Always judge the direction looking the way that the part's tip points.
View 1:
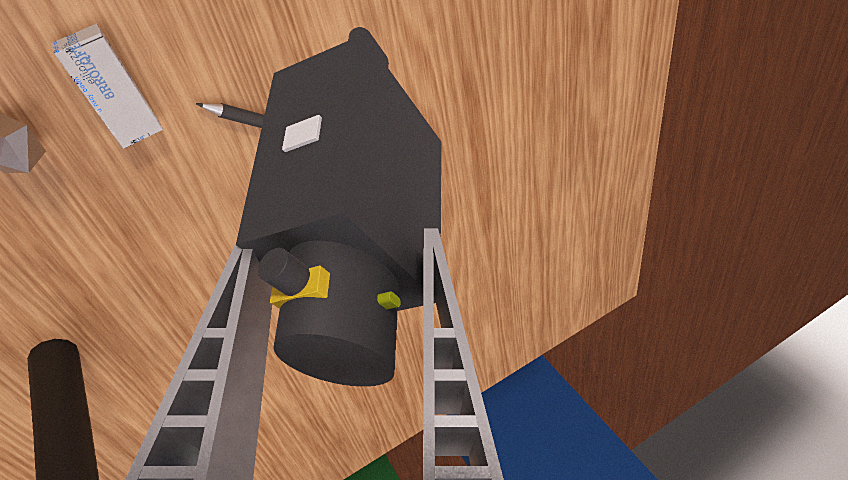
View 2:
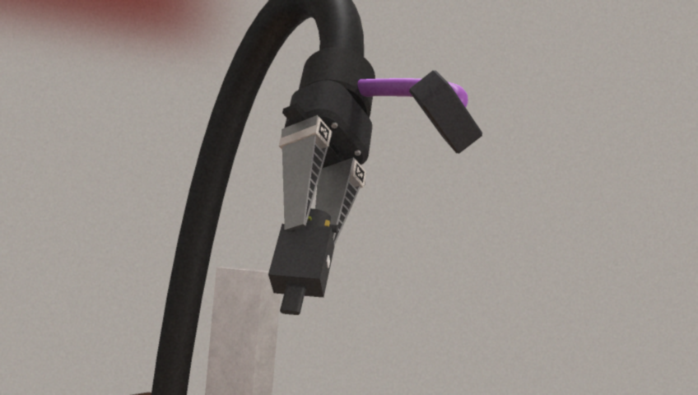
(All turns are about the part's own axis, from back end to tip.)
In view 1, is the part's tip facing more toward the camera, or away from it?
away
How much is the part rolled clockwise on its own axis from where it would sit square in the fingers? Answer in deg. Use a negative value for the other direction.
-27
